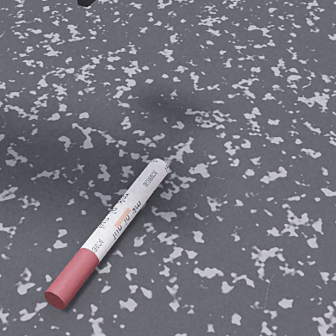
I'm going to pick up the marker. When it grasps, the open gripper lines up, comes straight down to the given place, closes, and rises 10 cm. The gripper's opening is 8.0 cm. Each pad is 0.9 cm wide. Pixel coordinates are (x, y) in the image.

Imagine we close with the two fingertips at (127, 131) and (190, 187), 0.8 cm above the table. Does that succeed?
No.
